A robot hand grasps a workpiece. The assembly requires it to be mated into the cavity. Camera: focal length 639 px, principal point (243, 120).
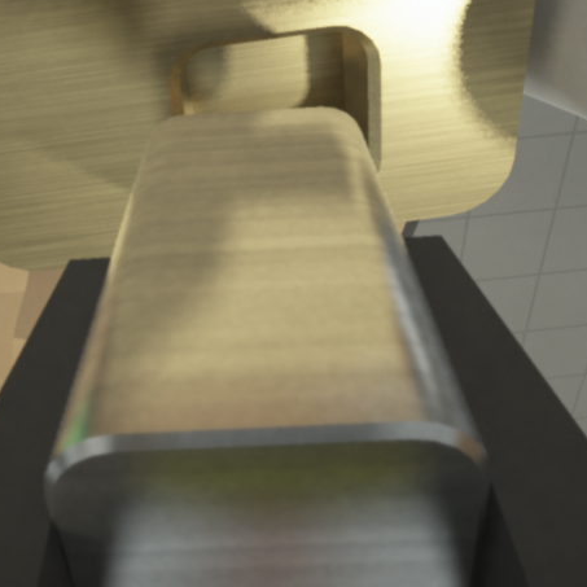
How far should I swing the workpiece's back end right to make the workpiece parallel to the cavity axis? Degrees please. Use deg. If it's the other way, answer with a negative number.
3
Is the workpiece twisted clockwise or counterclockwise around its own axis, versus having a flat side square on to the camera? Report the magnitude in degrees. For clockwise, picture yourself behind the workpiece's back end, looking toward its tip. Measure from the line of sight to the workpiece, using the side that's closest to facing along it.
Counterclockwise, 1 degree
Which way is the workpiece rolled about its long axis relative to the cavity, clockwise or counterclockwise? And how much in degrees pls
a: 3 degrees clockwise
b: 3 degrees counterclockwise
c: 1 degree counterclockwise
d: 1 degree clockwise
a
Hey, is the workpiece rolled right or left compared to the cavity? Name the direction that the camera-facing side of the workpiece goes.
Right
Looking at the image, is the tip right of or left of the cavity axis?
Left
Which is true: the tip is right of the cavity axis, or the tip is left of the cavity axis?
Left
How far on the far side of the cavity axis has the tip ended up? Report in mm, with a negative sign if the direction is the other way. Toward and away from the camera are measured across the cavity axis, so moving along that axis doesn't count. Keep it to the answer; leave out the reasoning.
1
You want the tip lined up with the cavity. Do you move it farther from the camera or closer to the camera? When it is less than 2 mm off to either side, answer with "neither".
neither
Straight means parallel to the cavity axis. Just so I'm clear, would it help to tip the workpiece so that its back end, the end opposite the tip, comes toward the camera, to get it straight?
No
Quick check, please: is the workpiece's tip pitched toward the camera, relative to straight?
No
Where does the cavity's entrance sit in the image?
(280, 128)
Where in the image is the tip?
(257, 203)
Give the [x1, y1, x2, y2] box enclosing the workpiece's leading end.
[147, 107, 357, 286]
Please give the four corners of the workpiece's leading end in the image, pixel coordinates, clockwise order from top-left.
(147, 119), (357, 107), (354, 277), (170, 286)
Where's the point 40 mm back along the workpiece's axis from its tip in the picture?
(267, 458)
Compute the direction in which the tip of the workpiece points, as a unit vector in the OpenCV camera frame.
[0.00, -0.42, 0.91]
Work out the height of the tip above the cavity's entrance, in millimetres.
17 mm
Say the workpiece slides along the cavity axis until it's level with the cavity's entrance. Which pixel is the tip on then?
(247, 139)
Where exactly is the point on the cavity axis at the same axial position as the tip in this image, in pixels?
(295, 189)
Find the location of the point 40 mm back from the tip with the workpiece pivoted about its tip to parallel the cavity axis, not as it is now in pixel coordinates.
(303, 488)
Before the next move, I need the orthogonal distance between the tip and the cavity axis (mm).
6 mm
